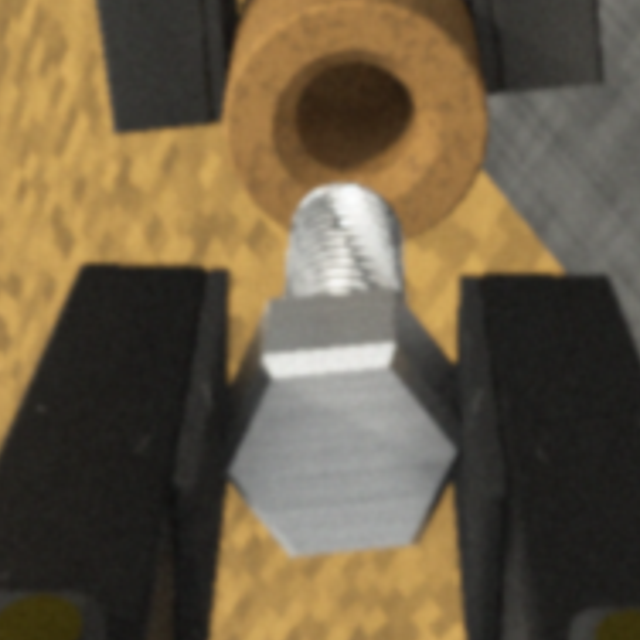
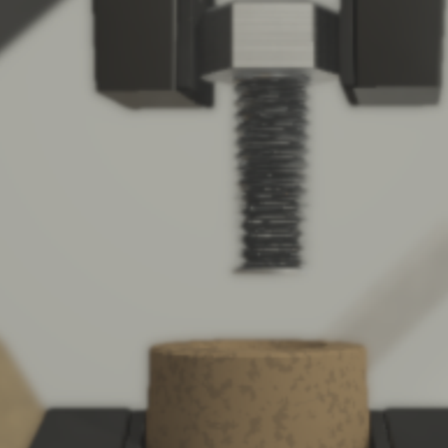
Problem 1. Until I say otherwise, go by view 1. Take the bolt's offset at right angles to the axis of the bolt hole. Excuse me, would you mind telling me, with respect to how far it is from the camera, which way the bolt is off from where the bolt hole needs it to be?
Too far from the camera

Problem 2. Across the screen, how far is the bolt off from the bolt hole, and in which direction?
0.9 mm to the left

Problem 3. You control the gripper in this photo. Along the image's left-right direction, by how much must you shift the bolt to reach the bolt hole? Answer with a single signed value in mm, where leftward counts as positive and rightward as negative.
-0.9 mm
